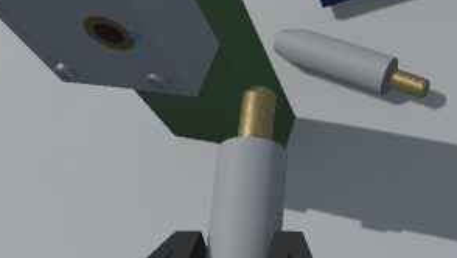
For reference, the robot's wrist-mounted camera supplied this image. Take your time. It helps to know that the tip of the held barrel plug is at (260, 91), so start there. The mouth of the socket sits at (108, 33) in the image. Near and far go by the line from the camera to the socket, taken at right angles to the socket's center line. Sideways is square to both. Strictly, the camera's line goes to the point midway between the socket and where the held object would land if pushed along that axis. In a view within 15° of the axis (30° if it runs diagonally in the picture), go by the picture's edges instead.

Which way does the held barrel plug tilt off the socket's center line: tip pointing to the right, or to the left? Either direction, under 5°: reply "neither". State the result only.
Left
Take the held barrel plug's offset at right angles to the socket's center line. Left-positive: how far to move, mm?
27 mm
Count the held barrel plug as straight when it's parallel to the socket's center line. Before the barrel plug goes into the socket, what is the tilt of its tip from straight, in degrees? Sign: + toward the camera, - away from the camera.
-7.1°
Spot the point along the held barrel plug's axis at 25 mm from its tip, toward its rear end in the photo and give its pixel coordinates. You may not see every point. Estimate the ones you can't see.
(244, 238)
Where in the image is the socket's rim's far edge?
(107, 41)
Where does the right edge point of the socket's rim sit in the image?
(124, 40)
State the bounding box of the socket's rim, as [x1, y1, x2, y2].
[93, 23, 124, 43]
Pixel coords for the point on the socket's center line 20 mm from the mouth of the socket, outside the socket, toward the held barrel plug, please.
(56, 142)
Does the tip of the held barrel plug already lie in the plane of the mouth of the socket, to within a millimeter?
Yes
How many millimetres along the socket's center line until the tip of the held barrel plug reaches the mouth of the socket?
1 mm
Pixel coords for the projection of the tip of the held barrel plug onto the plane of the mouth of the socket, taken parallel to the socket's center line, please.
(261, 88)
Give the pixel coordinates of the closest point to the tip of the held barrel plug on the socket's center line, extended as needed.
(107, 36)
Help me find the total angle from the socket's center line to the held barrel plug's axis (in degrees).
12.9°
